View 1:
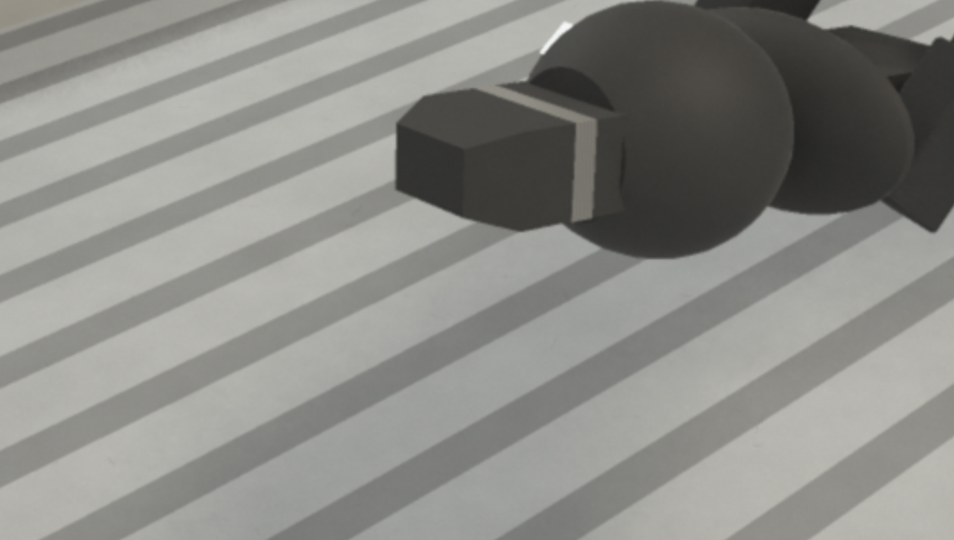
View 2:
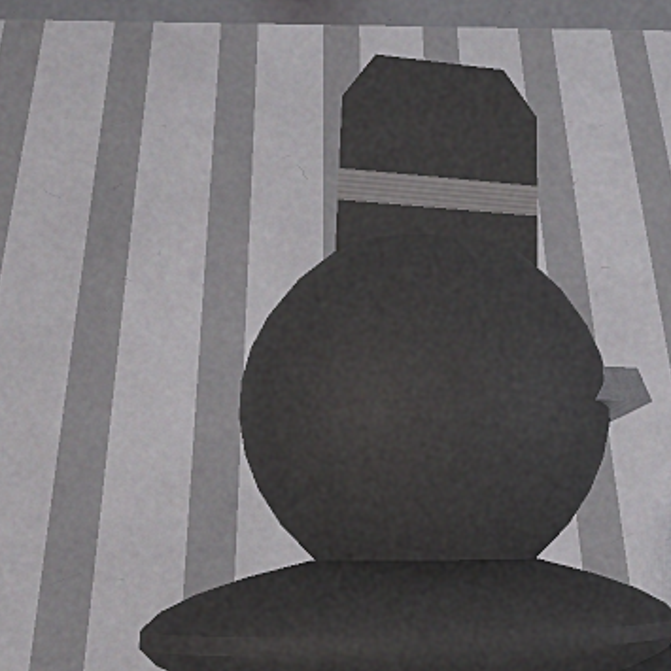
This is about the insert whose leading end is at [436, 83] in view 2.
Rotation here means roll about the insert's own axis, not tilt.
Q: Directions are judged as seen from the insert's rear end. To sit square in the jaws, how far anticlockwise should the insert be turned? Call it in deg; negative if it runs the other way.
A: 12
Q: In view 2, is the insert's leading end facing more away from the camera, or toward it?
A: Away
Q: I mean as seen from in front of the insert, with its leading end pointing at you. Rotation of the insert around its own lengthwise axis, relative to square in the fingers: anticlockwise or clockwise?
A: Anticlockwise
